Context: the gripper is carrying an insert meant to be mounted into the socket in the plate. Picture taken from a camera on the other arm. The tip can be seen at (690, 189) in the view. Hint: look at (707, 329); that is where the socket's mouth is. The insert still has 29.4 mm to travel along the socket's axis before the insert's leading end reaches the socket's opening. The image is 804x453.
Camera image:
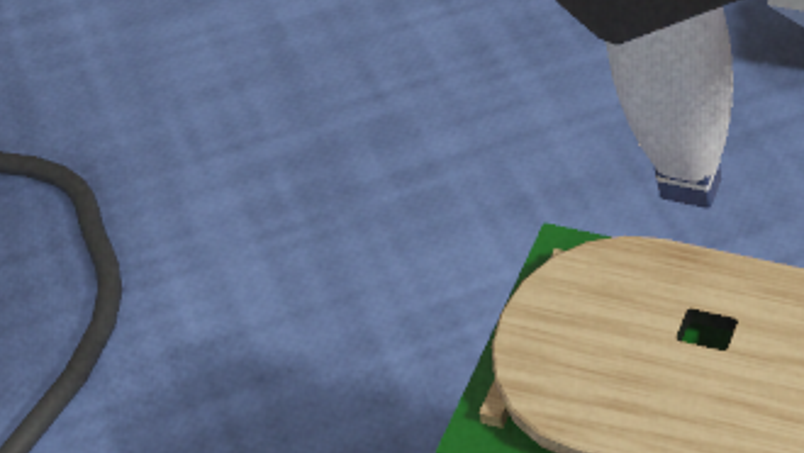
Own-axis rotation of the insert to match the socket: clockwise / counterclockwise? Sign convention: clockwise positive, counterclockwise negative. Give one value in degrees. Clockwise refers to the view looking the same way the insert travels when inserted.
0
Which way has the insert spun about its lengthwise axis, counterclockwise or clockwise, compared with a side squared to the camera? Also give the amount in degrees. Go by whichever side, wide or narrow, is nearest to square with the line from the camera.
25° clockwise
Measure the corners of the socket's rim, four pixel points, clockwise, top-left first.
(687, 307), (739, 318), (727, 352), (674, 340)
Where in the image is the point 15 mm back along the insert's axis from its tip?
(678, 111)
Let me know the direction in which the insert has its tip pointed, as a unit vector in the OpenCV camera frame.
[0.06, 0.61, 0.79]
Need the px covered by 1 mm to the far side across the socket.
6.1
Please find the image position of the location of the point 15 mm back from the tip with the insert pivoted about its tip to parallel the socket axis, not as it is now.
(681, 106)
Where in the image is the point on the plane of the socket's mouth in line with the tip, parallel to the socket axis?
(707, 328)
